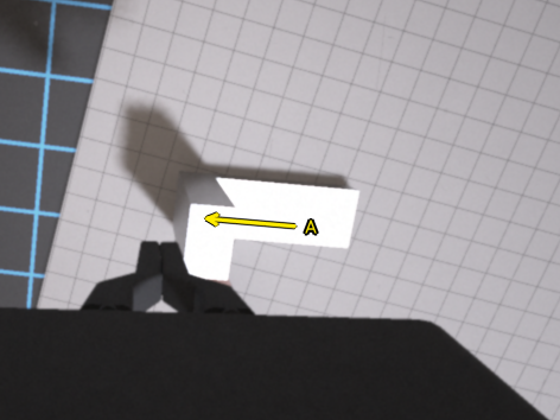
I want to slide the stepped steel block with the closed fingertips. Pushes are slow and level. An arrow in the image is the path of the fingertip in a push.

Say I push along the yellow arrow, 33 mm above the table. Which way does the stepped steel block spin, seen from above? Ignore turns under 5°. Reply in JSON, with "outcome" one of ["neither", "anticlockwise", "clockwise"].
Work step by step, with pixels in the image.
The push goes from [294, 226] to [207, 218].
In the image, it goes mostly left.
The center of mass is at [234, 214]. Projected to the push's height, it's at [239, 222].
The push's line passes through the center of mass.
Pushing left, through the center of mass, slides it with almost no turn.
Answer: {"outcome": "neither"}
